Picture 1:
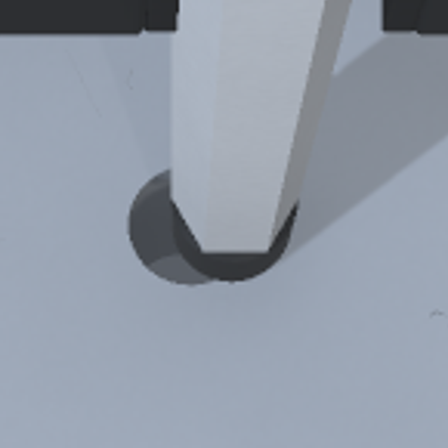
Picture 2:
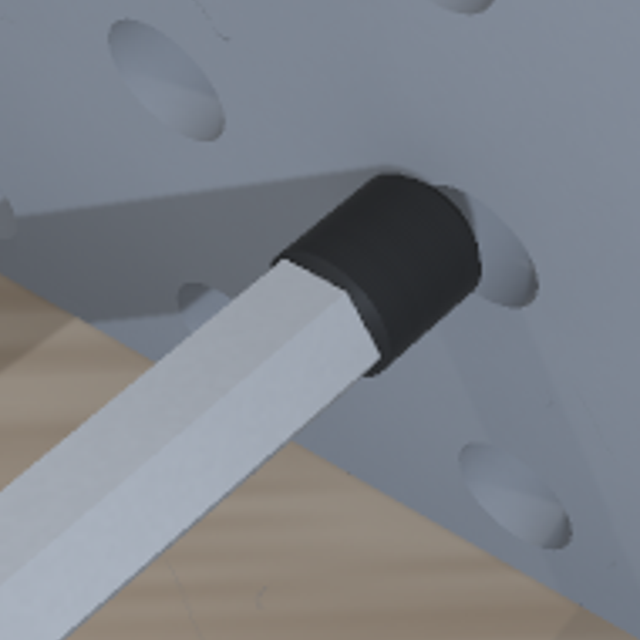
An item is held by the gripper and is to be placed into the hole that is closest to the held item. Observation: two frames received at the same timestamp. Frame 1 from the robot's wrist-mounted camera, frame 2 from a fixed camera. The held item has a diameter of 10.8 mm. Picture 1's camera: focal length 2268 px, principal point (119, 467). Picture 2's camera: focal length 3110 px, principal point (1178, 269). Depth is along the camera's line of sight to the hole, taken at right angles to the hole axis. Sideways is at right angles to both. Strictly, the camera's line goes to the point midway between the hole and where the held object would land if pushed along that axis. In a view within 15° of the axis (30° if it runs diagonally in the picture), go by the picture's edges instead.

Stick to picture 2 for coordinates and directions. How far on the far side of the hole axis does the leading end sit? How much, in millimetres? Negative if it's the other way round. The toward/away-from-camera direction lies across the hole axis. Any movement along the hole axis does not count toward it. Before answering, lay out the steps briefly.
Picture 2: leading end at (430, 228), hole at (476, 247)
Picture 1: leading end at (231, 224), hole at (190, 225)
Let g be the gap along the axis, d the offset away from picture 2's camera, and s the offset downward in picture 2
s ≈ -3.2 mm
In picture 2 it looks 1.4 mm out along the axis: 0.88 g + 0.47 d = 1.4
In picture 1 it looks 0.4 mm out along the axis: 0.29 g + 0.86 d + 0.43 s = 0.4
Solving: g = 0.6 mm, d = 1.9 mm
=> 1.9
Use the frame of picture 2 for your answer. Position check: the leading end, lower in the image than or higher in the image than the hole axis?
higher
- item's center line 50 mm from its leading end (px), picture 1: (251, 80)
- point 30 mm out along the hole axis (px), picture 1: (202, 111)
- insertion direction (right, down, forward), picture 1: [0.00, 0.19, 0.98]
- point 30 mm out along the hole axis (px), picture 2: (180, 525)
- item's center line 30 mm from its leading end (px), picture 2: (133, 481)
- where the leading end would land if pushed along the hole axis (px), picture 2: (435, 223)
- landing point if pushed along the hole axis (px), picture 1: (231, 226)
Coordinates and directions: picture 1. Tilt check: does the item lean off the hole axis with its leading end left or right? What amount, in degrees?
right, 1°
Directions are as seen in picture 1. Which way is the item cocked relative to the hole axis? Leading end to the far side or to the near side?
far side
